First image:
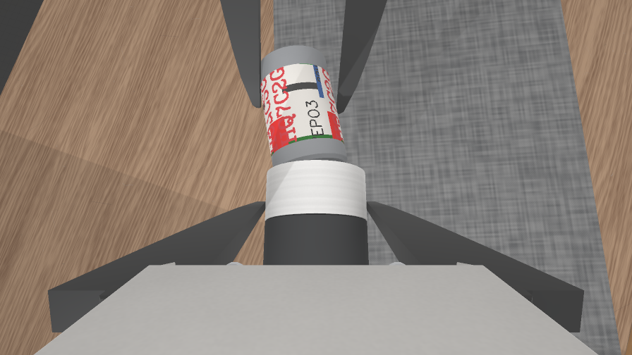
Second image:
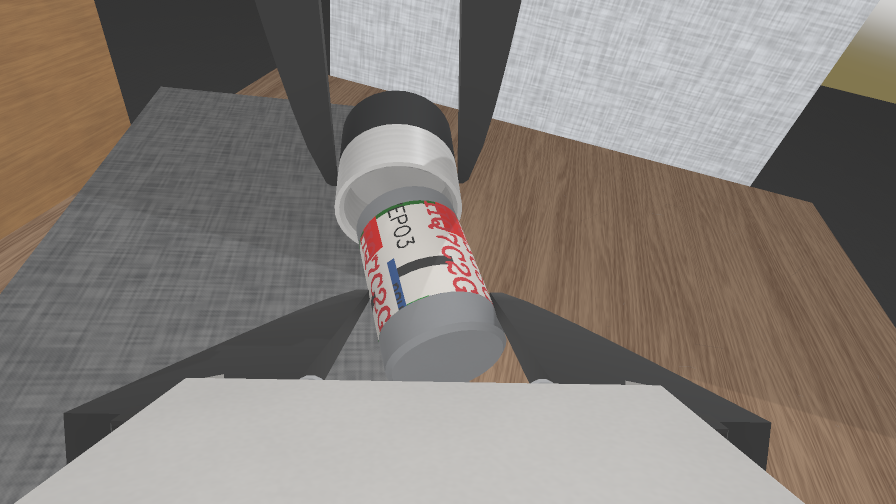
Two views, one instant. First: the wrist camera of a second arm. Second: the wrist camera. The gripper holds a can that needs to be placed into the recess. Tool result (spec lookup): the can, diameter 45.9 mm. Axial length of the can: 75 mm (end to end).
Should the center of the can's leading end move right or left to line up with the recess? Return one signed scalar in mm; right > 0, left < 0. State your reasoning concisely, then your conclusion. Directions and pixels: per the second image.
Leading end at (405, 221), recess at (399, 212)
Gap along the axis ≈ 4.0 mm
Pushed straight in, it lands at (405, 215)
Its miss has a component of 6.0 px right
Scale that way ≈ 2.15 px/mm
Offset = 6.0 / 2.15 = 2.8 mm
Final answer: -2.8
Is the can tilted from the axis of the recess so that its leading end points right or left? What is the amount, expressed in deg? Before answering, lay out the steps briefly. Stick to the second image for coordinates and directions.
Leading end at (405, 221)
50 mm back along its center line: (432, 308)
If it were straight, that would be at (409, 311)
The difference has a component of 23.1 px right
At about 2.53 px/mm, that's 23.1 / 2.53 = 9.1 mm
Its tail end leans asin(9.1 / 50) = 10° that way, so its leading end points left
Final answer: 10° left
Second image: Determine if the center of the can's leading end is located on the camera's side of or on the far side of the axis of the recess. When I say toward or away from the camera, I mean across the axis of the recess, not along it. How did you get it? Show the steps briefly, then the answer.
The second image: leading end at (405, 221), recess at (399, 212)
The first image: leading end at (311, 170), recess at (316, 175)
Let g be the gap along the axis, d the offset away from the second image's camera, and s the offset to the right in the second image
s ≈ 2.8 mm
In the second image it looks 4.3 mm out along the axis: 0.69 g + 0.72 d - 0.01 s = 4.3
In the first image it looks 3.2 mm out along the axis: 0.96 g - 0.27 d = 3.2
Solving: g = 4.0 mm, d = 2.2 mm
Final answer: far side
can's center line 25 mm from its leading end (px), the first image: (304, 133)
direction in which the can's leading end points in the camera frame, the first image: [0.18, 0.95, -0.26]
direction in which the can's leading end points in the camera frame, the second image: [-0.27, -0.73, 0.63]
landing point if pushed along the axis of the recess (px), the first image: (311, 176)
